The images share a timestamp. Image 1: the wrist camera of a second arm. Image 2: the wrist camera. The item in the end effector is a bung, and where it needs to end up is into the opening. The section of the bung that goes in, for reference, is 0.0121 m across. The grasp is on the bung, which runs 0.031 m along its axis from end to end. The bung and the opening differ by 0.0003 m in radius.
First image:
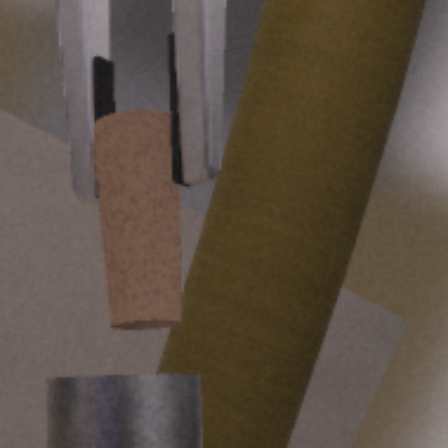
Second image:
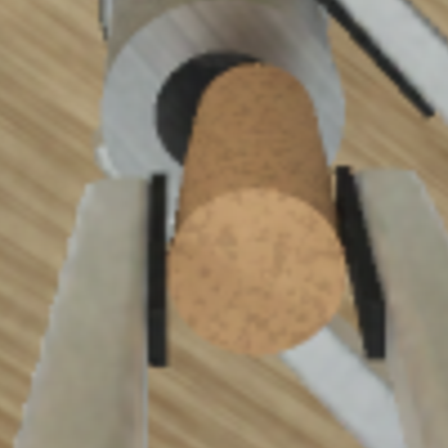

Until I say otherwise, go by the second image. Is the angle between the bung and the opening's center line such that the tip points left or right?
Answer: right
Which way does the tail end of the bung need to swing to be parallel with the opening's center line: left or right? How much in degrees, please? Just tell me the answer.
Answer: 3° right
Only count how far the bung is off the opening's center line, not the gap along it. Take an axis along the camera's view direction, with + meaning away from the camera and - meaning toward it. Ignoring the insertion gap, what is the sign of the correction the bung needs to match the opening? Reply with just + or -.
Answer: +
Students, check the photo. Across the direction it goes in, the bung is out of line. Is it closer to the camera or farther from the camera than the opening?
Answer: Closer
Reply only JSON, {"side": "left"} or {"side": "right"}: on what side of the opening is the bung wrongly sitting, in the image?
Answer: {"side": "right"}
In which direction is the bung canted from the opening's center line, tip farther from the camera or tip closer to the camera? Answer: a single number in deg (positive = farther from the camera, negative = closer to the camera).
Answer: 1
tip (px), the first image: (146, 325)
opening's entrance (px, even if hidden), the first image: (122, 377)
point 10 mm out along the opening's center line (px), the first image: (121, 309)
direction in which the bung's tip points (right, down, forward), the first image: [0.05, 0.99, -0.15]
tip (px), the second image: (256, 120)
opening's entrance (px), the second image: (222, 115)
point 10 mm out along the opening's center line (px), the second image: (225, 157)
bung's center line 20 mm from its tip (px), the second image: (256, 211)
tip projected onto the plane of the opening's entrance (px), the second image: (252, 90)
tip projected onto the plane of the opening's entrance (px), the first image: (148, 376)
